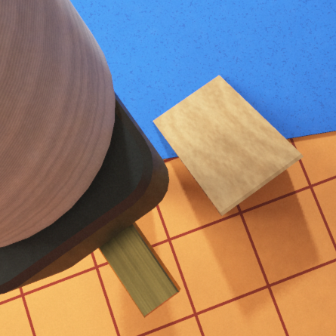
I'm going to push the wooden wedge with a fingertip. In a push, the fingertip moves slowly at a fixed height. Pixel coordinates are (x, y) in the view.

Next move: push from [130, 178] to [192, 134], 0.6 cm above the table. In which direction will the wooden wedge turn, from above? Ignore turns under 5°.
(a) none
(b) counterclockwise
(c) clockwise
c

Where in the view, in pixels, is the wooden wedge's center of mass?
[230, 154]

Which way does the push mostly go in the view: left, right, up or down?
right
